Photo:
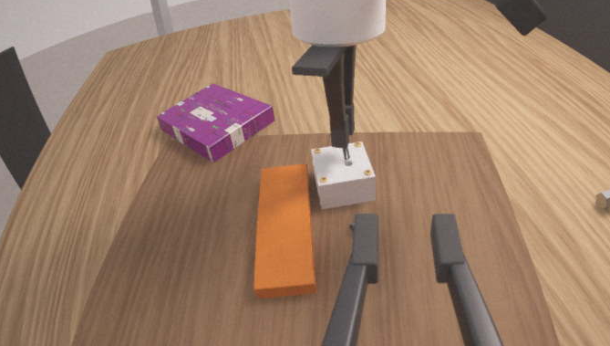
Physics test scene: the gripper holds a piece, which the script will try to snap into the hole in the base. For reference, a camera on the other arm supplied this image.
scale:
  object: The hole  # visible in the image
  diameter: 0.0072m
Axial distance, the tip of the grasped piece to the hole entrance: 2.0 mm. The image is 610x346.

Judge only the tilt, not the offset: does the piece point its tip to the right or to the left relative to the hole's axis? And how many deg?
Right, 7°
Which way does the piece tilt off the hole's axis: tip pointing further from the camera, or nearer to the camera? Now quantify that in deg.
Hard to tell from this view: probably between 30° nearer and 6° further. A closer look or another angle would help.
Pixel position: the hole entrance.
[348, 163]
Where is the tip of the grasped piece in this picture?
[347, 158]
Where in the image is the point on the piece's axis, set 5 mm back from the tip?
[346, 153]
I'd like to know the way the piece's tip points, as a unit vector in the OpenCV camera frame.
[0.11, 0.80, 0.59]
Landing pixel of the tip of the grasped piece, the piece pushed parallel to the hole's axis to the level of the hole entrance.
[347, 160]
